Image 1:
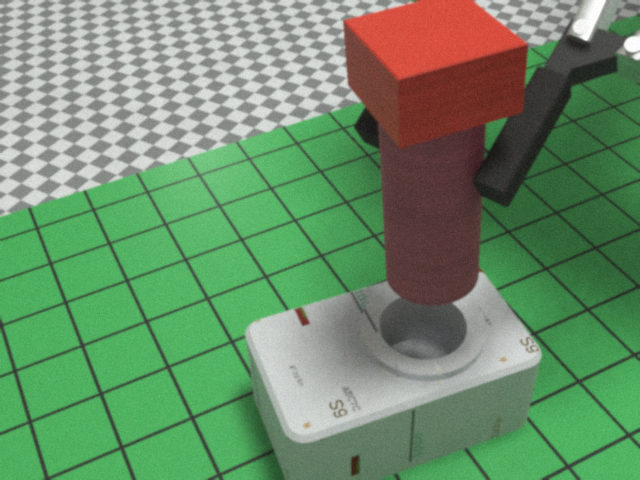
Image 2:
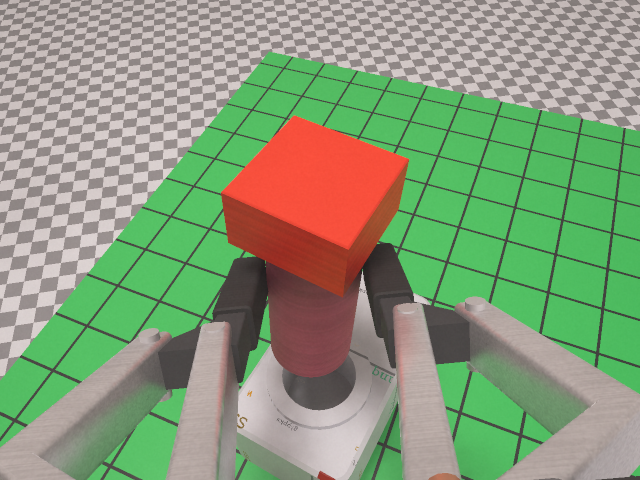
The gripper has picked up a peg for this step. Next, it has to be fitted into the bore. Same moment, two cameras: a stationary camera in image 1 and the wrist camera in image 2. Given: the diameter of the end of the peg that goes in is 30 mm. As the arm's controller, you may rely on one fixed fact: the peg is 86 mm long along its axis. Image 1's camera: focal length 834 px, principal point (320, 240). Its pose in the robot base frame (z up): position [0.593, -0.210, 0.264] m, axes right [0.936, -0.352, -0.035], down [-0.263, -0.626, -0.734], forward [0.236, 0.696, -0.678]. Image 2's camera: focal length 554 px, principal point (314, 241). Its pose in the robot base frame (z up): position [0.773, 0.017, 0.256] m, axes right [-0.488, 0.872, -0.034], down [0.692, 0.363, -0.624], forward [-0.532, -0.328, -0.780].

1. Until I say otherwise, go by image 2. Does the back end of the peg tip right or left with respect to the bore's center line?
right

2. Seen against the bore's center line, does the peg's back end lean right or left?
right

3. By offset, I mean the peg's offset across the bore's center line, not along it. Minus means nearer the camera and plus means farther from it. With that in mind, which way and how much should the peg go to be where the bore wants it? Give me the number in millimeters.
-0.8 mm

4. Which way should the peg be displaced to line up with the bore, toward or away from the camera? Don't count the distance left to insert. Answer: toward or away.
toward
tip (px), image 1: (431, 272)
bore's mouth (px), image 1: (422, 325)
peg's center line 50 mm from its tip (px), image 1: (431, 146)
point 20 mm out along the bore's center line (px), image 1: (425, 285)
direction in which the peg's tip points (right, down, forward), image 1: [0.09, 0.75, 0.65]
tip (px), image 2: (310, 340)
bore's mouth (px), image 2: (319, 374)
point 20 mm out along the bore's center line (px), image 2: (317, 351)
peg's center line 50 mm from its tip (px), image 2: (314, 259)
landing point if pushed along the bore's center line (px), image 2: (313, 373)
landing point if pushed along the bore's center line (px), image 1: (427, 329)

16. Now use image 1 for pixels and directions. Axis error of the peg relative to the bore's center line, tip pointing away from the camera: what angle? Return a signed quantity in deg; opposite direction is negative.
-1.4
